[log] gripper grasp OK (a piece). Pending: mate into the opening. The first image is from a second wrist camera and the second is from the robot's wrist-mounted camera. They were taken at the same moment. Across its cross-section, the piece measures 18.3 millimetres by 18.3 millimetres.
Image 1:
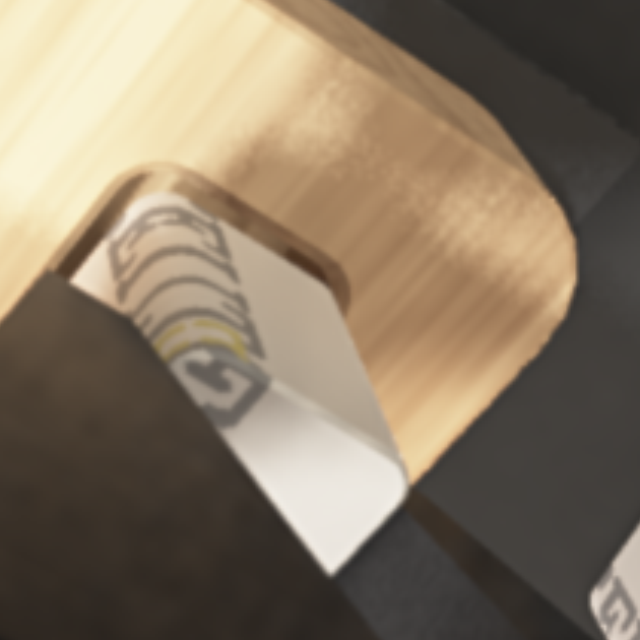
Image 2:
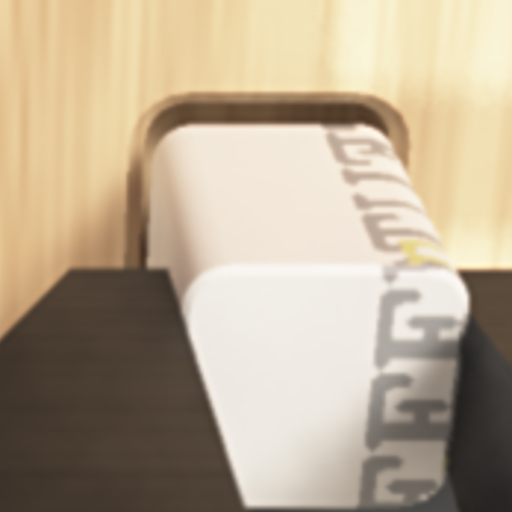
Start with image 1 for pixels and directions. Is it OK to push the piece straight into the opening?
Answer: Yes. It's lined up and straight, so push it straight in.
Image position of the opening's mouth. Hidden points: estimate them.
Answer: x=172, y=321
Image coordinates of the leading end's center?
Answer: x=176, y=330
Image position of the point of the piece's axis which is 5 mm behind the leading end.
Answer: x=185, y=363
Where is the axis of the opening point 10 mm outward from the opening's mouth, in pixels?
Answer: x=190, y=389
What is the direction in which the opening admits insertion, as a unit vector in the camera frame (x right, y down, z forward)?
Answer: [0.01, -0.46, 0.89]
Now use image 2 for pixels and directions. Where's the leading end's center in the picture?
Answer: x=266, y=232
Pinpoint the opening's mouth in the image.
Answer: x=263, y=221
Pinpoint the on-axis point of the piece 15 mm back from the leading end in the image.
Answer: x=297, y=328
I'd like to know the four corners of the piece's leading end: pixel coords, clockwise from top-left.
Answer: x=158, y=128, x=389, y=128, x=368, y=331, x=149, y=331
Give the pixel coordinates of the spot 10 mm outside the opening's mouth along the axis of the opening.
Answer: x=283, y=281
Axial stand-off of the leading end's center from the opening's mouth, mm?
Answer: 1.6 mm
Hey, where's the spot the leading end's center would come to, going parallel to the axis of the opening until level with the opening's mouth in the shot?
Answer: x=263, y=223
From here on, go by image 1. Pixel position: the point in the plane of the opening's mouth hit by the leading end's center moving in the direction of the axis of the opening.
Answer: x=173, y=319
